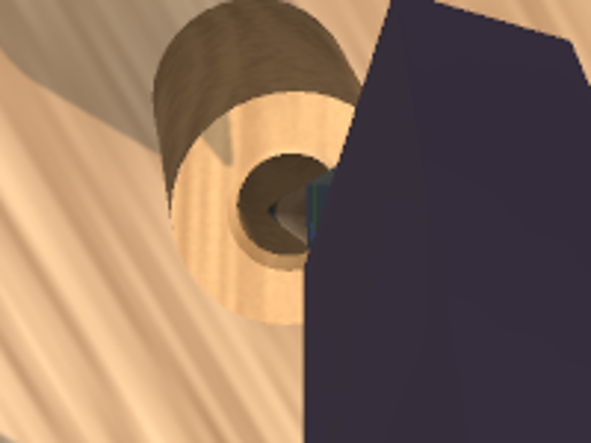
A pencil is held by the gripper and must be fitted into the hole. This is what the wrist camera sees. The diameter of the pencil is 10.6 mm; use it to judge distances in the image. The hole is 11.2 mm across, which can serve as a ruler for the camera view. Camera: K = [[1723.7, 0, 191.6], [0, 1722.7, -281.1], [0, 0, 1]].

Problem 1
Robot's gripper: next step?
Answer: Tilt the pencil's back end 18 deg left and 16 deg away from the camera, pivoting on its leading end. Shift the pencil 1.9 mm right and 3.3 mm away from the camera. Then push it straight in.
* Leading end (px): (272, 211)
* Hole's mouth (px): (291, 208)
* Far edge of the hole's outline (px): (307, 257)
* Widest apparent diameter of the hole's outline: 107 px
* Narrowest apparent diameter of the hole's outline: 102 px
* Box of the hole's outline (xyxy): [238, 157, 344, 260]
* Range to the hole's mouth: 18.7 cm
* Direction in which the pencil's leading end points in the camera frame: [-0.29, 0.24, 0.92]
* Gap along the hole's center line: 6.8 mm
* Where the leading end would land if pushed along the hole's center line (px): (264, 185)
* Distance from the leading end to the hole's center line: 3.9 mm
